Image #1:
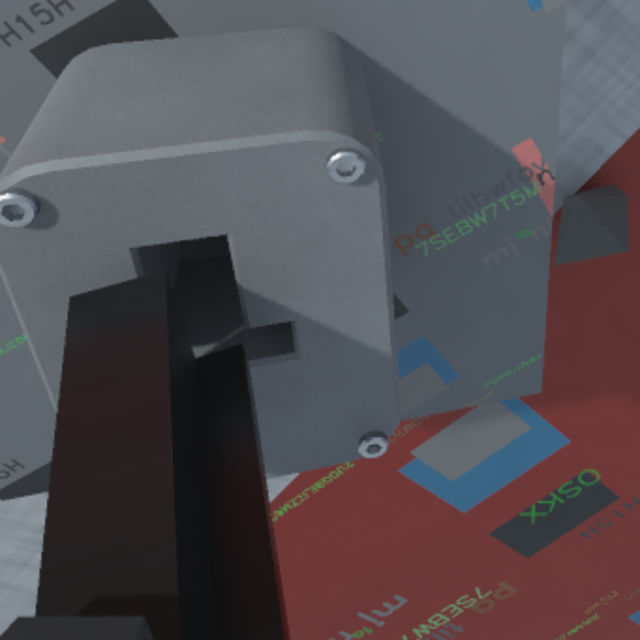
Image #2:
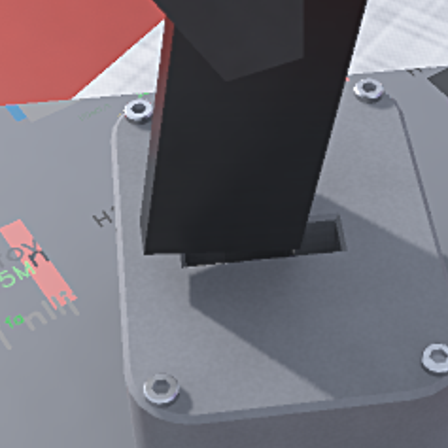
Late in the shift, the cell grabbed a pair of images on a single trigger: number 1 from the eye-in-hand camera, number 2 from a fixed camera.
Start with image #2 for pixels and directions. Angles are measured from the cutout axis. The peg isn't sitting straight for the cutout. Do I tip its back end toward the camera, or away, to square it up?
Away
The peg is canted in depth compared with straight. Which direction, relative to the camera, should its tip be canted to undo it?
Toward the camera
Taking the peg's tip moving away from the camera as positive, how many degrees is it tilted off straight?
3°
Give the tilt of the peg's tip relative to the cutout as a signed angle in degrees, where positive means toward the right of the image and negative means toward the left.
-9°
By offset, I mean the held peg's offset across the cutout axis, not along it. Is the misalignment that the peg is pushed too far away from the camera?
No
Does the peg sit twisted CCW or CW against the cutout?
It sits twisted 2° CCW.
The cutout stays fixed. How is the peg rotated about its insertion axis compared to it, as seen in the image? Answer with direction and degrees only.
counterclockwise 2 degrees
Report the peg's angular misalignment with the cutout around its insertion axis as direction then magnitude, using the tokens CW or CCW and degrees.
CCW 2
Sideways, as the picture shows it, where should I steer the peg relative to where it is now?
Further right
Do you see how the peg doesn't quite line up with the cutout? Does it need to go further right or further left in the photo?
It needs to go further right.
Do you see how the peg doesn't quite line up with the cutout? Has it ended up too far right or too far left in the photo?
It's ended up too far left.
